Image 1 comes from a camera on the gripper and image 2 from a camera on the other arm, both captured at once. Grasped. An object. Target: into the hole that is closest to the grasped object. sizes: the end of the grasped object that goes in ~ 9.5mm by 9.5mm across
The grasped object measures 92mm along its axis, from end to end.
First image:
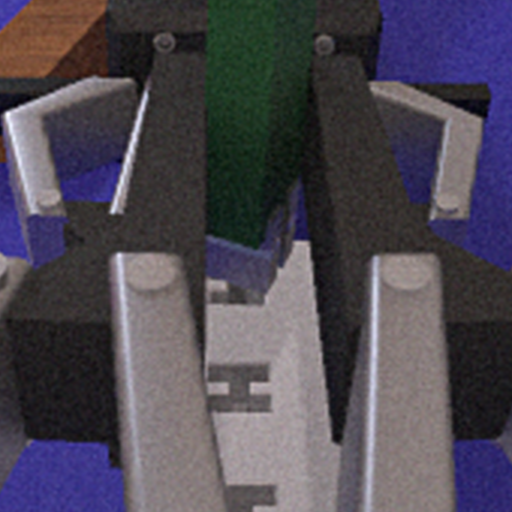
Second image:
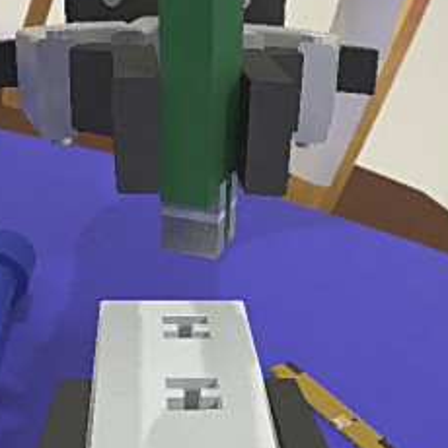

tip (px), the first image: (247, 264)
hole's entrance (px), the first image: (239, 387)
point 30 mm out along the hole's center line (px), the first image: (247, 245)
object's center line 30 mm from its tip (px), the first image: (260, 75)
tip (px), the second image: (198, 243)
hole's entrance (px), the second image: (192, 392)
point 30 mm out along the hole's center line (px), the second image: (200, 246)
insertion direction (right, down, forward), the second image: [0.00, 0.81, 0.58]
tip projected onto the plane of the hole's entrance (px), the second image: (191, 382)
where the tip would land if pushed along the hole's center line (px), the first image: (239, 401)

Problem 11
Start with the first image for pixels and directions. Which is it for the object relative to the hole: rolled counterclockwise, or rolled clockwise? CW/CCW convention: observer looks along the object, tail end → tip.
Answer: clockwise

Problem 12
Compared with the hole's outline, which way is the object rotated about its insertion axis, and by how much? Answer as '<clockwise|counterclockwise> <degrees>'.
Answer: clockwise 24.1

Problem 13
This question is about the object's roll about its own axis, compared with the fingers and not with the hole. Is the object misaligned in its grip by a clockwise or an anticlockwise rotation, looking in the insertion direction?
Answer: Clockwise

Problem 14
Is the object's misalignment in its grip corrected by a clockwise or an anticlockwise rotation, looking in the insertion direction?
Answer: Anticlockwise

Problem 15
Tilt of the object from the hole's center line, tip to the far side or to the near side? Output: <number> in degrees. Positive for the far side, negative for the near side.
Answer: -0.9

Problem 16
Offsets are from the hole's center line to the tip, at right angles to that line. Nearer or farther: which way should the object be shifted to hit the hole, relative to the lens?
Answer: Farther
